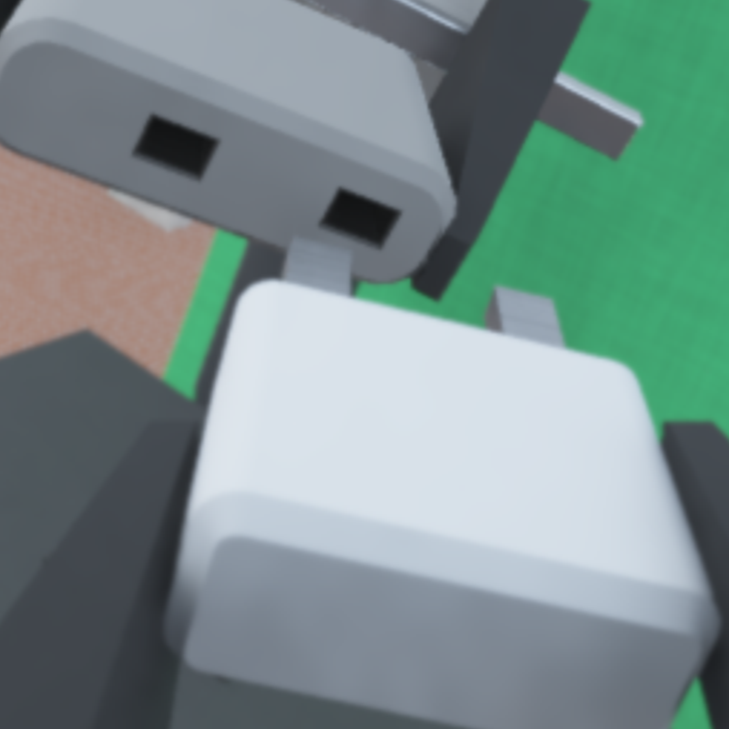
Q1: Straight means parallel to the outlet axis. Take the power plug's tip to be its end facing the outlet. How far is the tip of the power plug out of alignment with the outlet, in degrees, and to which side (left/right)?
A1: 5 degrees, right
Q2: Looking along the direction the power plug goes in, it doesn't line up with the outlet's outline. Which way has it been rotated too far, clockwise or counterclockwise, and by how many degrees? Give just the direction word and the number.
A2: counterclockwise 11
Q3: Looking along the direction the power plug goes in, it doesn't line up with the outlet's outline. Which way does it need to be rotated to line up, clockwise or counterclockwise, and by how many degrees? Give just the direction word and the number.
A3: clockwise 11
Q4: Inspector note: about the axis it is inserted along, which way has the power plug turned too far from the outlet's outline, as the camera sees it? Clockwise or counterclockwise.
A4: counterclockwise
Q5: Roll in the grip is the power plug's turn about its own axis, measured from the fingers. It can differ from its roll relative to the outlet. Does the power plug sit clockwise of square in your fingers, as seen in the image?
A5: Yes
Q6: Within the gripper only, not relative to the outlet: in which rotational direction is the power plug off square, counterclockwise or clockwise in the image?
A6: Clockwise
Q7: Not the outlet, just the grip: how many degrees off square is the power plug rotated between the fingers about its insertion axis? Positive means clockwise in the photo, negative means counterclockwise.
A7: 16°
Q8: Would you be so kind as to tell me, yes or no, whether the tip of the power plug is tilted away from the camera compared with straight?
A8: Yes
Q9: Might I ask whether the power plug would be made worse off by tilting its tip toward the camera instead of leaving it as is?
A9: No
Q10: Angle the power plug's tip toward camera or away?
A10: toward
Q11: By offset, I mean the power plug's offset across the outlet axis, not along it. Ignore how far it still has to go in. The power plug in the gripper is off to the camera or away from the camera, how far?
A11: Away from the camera, 9 mm.
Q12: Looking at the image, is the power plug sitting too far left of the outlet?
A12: No
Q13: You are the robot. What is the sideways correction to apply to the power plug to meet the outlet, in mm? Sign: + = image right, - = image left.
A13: -15 mm
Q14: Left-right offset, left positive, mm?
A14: -15 mm
